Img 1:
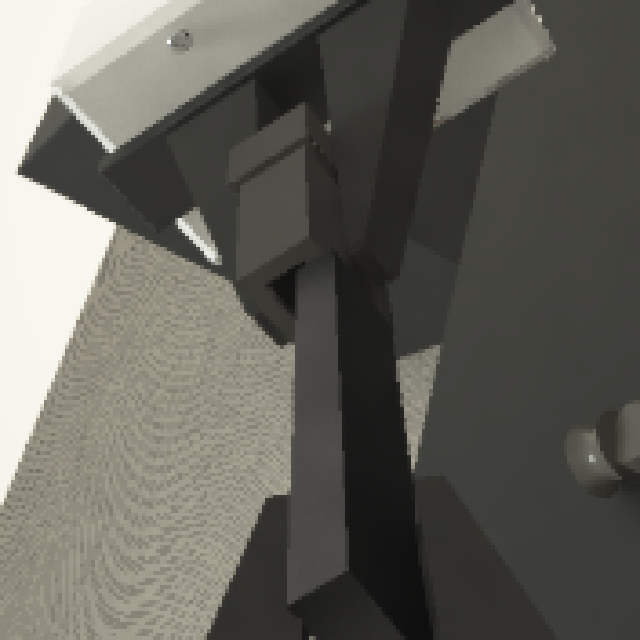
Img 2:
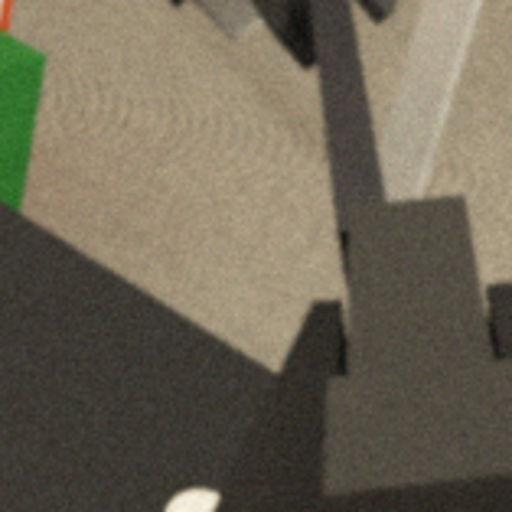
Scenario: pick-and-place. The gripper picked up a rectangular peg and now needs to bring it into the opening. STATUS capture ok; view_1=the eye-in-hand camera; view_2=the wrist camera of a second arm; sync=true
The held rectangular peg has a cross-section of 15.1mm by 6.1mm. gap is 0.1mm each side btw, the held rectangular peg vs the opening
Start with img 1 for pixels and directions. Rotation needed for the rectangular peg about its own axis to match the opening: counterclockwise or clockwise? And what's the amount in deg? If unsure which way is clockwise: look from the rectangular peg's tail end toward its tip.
counterclockwise, 2°

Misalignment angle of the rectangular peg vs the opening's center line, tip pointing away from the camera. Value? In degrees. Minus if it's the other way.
11

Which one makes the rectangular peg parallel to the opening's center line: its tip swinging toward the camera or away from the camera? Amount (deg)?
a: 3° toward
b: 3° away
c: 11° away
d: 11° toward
d

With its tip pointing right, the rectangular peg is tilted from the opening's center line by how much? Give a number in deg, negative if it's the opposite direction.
1

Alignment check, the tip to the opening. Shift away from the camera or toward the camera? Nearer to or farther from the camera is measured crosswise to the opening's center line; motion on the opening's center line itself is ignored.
away

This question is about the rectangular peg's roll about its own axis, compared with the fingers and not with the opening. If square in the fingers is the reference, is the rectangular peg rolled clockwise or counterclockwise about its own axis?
counterclockwise
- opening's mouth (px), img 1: (317, 309)
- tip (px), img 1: (344, 299)
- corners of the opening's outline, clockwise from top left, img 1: (267, 286), (303, 263), (364, 333), (329, 354)
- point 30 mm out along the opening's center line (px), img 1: (325, 452)
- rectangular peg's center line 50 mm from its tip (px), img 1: (357, 502)
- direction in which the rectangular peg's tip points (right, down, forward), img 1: [-0.09, -0.33, 0.94]
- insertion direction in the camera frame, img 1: [-0.11, -0.50, 0.86]
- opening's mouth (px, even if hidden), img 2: (413, 279)
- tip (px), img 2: (370, 273)
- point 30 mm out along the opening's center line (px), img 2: (402, 146)
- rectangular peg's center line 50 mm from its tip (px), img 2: (335, 36)
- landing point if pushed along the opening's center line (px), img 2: (371, 282)
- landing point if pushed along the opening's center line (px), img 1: (344, 292)

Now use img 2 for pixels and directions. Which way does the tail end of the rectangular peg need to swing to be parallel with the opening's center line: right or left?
right

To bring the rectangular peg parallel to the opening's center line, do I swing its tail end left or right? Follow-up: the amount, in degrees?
right, 5°
